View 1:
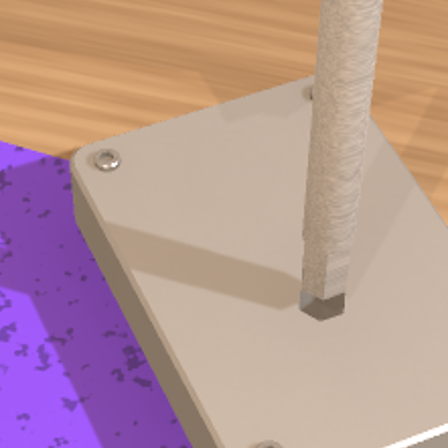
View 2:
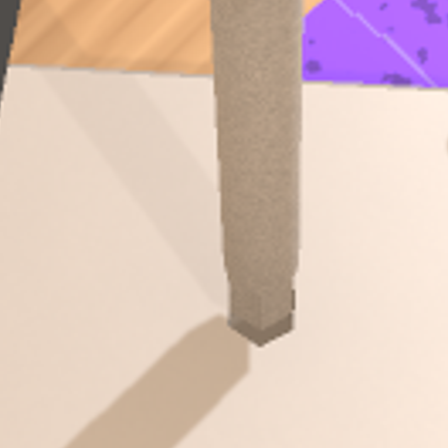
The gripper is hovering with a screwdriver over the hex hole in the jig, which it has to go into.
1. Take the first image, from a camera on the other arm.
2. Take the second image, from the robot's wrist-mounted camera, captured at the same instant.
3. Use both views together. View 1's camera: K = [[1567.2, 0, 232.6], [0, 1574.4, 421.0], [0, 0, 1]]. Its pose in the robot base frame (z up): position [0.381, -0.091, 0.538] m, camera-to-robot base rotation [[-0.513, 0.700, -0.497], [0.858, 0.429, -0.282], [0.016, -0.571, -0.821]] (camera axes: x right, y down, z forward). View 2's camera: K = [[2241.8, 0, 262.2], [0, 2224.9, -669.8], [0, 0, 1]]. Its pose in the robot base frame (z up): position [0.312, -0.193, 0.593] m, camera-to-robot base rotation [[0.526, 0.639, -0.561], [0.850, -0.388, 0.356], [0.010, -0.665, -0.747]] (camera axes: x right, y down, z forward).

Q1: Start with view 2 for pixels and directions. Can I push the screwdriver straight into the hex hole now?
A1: No. Twist the screwdriver 3° clockwise, as seen from its top. Then guide it straight in.
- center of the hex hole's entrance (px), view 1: (322, 301)
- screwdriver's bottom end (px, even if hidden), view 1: (323, 282)
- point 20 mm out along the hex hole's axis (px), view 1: (331, 206)
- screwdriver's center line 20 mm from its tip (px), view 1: (333, 182)
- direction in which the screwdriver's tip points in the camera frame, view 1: [-0.02, 0.59, 0.81]
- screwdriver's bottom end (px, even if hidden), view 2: (262, 294)
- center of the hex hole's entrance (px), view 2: (261, 308)
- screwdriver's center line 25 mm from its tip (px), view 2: (260, 196)
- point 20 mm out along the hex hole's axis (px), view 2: (263, 236)
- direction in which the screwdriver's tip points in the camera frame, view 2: [0.01, 0.67, 0.74]
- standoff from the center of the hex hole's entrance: 4.1 mm
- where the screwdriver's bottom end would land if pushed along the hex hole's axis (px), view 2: (261, 308)
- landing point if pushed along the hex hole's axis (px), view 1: (321, 301)
